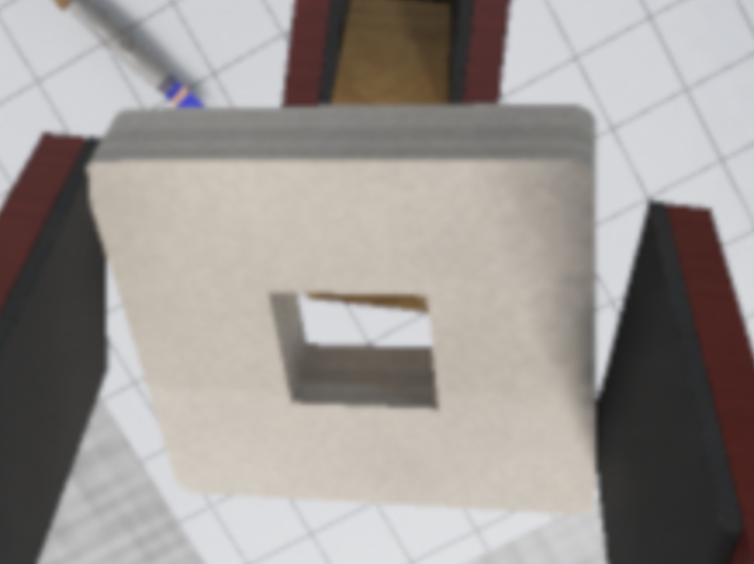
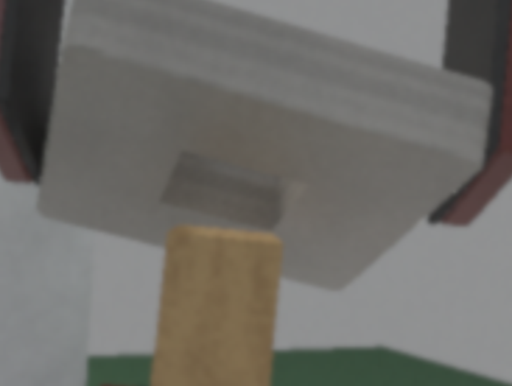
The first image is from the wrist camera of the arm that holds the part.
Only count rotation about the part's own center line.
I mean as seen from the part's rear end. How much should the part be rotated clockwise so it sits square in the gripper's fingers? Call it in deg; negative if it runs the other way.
11.5

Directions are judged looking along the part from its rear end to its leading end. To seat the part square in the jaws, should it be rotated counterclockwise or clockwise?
clockwise

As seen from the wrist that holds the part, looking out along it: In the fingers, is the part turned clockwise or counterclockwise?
counterclockwise

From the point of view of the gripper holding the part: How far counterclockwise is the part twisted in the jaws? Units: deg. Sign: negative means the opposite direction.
11.5
